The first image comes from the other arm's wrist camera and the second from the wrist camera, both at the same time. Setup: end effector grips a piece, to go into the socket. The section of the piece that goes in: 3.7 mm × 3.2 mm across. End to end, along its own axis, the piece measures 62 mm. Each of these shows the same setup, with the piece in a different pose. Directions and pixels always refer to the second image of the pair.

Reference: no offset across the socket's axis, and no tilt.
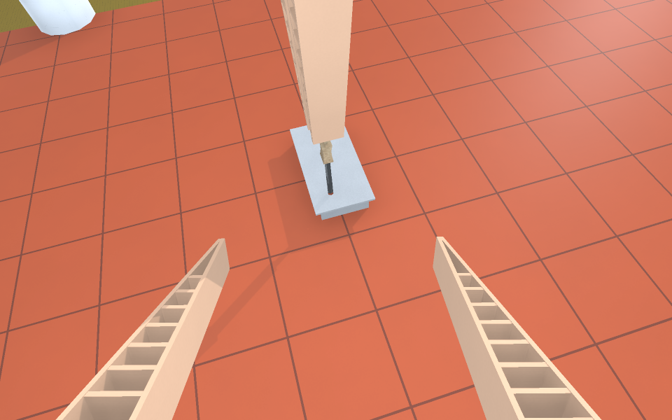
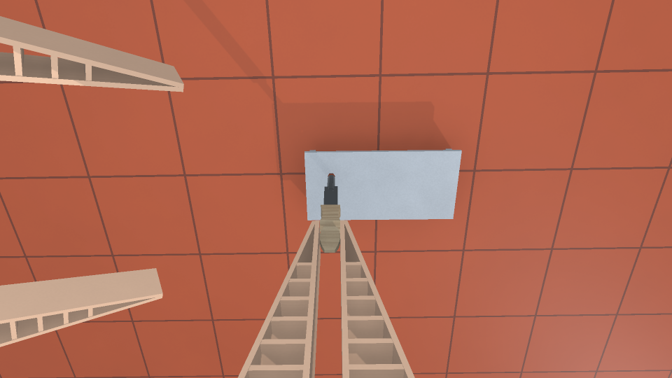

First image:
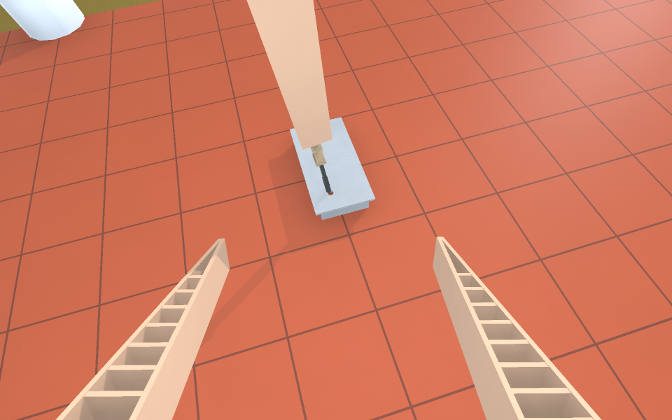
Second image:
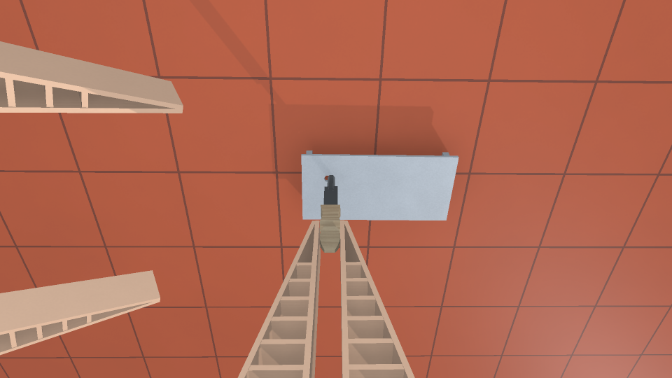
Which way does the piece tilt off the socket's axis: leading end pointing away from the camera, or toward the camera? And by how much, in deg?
away, 6°
